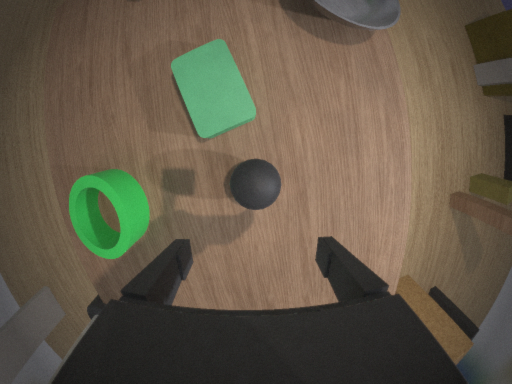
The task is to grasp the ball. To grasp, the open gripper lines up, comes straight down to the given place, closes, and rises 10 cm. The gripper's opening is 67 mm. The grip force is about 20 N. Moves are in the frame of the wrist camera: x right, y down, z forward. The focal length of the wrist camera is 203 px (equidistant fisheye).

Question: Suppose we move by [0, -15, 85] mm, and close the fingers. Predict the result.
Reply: It slips out as the fingers close.

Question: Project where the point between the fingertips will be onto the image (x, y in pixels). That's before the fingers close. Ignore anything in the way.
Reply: [254, 209]

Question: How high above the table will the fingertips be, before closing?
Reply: 39 mm

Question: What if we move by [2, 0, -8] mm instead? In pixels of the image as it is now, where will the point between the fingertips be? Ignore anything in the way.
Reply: [257, 256]

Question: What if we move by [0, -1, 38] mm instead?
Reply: [254, 235]

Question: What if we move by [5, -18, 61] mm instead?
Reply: [261, 208]

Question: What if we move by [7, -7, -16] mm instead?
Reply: [269, 247]

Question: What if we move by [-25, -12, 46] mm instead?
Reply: [221, 218]

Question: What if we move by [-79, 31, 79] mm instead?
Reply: [174, 255]

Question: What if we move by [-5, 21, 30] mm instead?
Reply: [247, 267]

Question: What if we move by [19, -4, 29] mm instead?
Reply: [283, 232]
